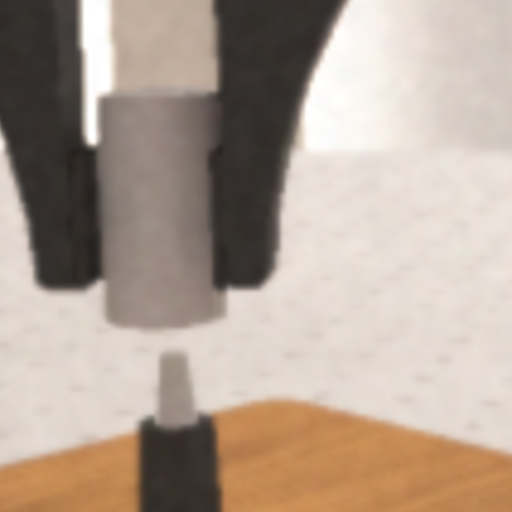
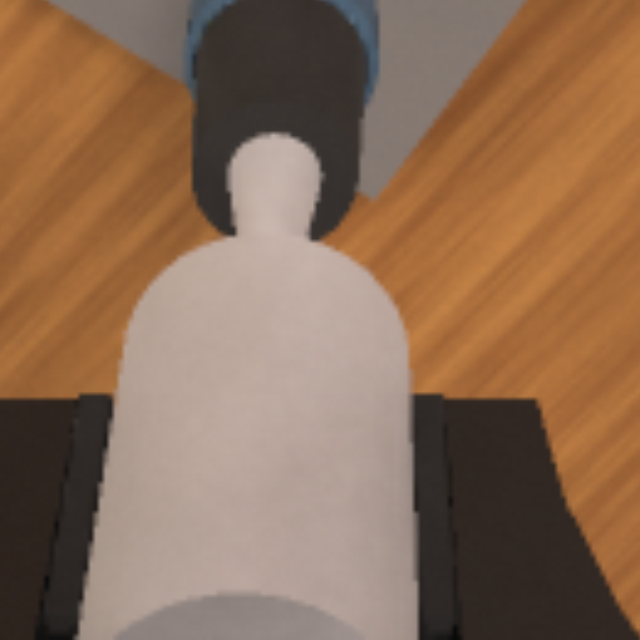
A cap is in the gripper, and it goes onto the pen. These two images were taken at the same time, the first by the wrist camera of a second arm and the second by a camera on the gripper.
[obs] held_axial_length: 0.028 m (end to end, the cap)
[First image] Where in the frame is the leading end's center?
[167, 317]
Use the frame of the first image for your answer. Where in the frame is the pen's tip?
[173, 352]
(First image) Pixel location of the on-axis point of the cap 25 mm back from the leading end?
[157, 119]
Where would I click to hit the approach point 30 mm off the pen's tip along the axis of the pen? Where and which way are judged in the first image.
[163, 118]
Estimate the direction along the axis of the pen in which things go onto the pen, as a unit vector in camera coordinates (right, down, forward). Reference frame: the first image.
[0.02, 0.99, 0.15]
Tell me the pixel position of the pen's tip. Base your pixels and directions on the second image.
[270, 260]
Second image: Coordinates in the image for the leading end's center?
[266, 359]
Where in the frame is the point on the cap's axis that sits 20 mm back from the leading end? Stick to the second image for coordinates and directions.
[250, 614]
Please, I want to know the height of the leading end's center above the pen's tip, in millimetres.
5.1 mm
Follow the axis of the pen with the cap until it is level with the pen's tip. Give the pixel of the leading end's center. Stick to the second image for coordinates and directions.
[269, 304]
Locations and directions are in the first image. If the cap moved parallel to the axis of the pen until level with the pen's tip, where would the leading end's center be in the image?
[168, 357]
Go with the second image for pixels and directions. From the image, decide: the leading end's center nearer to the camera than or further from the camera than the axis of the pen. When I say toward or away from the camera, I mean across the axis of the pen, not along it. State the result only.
further
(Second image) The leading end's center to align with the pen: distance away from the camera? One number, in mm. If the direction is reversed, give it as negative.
-2.7
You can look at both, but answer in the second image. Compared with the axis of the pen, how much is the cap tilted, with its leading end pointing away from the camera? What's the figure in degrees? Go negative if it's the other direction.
1
